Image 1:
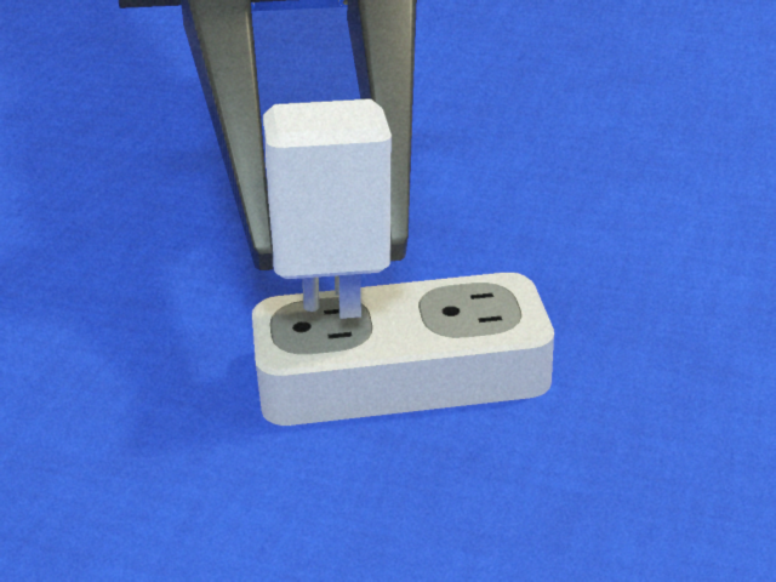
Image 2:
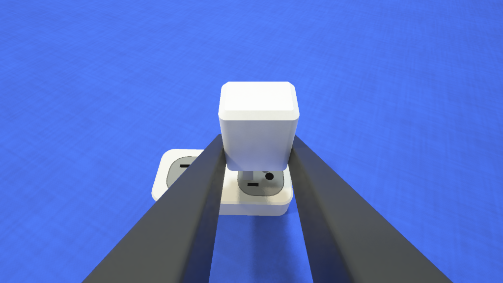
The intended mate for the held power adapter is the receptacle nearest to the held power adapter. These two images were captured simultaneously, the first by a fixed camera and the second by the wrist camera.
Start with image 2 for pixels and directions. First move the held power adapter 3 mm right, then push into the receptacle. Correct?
No. Tilt the held power adapter's upper end 2° right, pivoting on its tip. Then make that move, and guide it straight in.
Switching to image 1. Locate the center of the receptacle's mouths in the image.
(321, 325)
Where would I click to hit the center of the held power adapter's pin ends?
(331, 306)
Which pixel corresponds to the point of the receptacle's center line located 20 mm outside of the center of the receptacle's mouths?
(316, 270)
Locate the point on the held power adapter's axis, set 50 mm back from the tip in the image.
(327, 158)
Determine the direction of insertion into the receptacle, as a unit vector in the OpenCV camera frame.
[0.03, 0.83, 0.56]
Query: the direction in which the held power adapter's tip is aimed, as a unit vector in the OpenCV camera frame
[0.00, 0.84, 0.55]
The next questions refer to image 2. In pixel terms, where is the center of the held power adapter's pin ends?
(256, 170)
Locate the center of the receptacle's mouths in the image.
(260, 176)
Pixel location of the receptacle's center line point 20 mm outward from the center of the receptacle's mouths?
(263, 159)
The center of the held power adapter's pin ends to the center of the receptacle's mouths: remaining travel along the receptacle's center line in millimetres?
7 mm
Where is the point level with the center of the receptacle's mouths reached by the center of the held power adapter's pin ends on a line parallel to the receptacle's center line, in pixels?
(255, 175)
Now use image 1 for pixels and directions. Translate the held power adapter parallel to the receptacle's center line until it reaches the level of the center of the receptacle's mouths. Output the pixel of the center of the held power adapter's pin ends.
(332, 324)
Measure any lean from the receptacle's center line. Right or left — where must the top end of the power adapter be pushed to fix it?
It must be pushed to the left.
